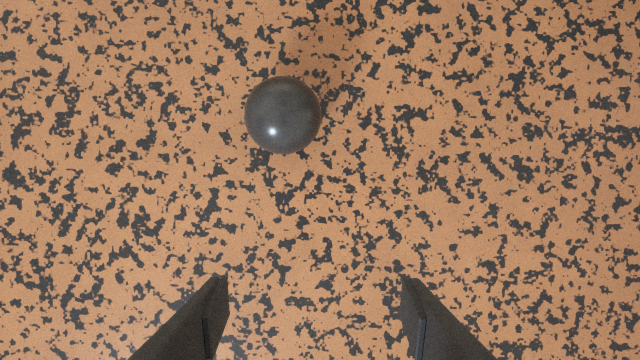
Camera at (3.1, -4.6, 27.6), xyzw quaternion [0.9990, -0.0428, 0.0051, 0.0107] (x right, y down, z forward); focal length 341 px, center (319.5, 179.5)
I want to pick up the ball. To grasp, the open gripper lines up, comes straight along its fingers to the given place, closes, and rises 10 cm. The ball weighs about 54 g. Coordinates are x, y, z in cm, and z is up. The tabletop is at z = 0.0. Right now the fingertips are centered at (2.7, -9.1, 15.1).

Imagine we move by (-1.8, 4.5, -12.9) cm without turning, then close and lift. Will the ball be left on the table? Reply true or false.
true
